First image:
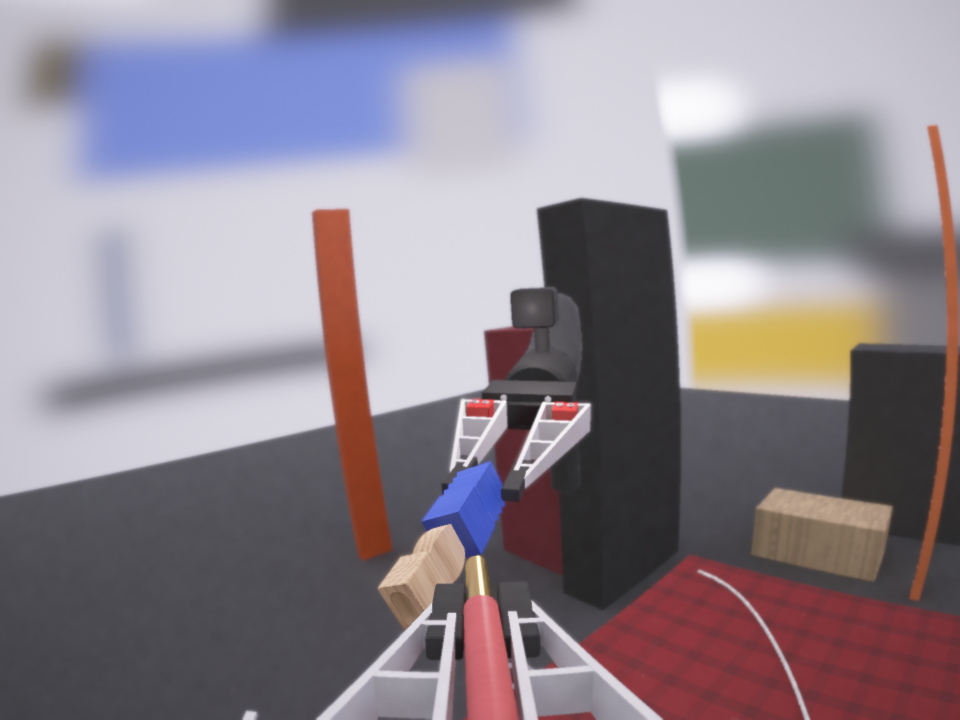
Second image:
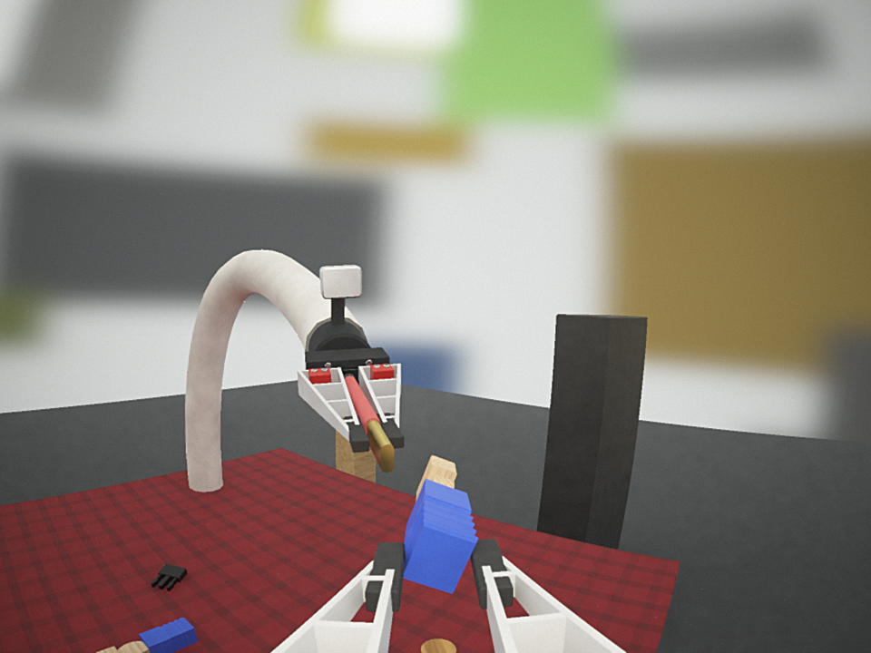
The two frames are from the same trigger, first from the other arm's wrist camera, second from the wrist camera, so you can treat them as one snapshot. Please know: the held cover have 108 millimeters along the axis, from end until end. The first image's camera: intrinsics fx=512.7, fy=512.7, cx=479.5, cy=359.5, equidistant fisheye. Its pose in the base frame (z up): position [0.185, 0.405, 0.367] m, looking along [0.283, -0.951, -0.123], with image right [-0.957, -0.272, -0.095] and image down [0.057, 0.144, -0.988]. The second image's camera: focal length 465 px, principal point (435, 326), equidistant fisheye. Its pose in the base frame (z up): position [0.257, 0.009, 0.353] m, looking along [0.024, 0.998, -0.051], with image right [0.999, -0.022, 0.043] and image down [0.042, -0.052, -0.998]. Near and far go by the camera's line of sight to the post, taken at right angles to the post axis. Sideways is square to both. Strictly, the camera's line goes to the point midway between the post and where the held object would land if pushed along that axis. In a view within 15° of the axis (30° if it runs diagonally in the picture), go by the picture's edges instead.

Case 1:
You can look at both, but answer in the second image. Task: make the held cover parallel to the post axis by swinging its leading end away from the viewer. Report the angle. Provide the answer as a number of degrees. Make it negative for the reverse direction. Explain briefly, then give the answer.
Leading end at (435, 478)
50 mm back along its center line: (436, 507)
If it were straight, that would be at (471, 527)
The difference has a component of 29.4 px toward the viewer
At about 1.55 px/mm, that's 29.4 / 1.55 = 19.0 mm
Its tail end leans asin(19.0 / 50) = 22° that way, so its leading end points away from the viewer
Answer: -22
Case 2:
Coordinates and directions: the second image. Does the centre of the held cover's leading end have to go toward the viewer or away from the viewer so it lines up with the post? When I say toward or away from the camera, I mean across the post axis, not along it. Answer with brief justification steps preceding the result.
The second image: leading end at (435, 478), post at (387, 458)
The first image: leading end at (406, 610), post at (476, 578)
Let g be the gap along the axis, d the offset away from the second image's camera, and s the offset to the right in the second image
s ≈ 16.9 mm
In the second image it looks 23.0 mm out along the axis: 0.52 g + 0.85 d - 0.05 s = 23.0
In the first image it looks -10.4 mm out along the axis: 0.39 g - 0.79 d + 0.47 s = -10.4
Solving: g = 4.4 mm, d = 25.4 mm
Answer: Toward
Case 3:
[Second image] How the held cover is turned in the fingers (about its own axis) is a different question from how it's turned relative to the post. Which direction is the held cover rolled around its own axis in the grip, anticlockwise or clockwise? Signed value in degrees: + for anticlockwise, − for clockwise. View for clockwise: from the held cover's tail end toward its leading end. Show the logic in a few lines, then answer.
Across its leading end, its midline runs from (423, 474) to (447, 482)
Square in the fingers, that would run from (422, 478) to (448, 478)
So it's rolled about 23° clockwise
Answer: -23
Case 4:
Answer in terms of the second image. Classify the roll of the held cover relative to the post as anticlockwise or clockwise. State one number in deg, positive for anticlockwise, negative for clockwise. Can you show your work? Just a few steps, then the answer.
Across its leading end, its midline runs from (423, 474) to (447, 482)
Matched to the post, that would run from (422, 478) to (448, 478)
So it's rolled about 23° clockwise
Answer: -23
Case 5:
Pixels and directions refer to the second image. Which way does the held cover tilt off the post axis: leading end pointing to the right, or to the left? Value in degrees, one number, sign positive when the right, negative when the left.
10
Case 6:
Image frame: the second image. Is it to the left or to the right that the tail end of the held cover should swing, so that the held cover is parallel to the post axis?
Right
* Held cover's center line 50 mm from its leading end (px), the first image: (449, 540)
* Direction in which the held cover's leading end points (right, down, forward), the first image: [-0.28, 0.25, -0.93]
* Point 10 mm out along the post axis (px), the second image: (392, 467)
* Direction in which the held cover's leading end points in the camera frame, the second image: [-0.01, 0.05, 1.00]
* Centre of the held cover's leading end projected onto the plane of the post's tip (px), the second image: (433, 475)
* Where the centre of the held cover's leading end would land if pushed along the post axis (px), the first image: (405, 614)
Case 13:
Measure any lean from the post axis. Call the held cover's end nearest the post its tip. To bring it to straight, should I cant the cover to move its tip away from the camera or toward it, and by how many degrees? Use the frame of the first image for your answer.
Tip toward the camera, 18°
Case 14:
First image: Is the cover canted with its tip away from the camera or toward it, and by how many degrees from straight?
Tip away from the camera, 18°
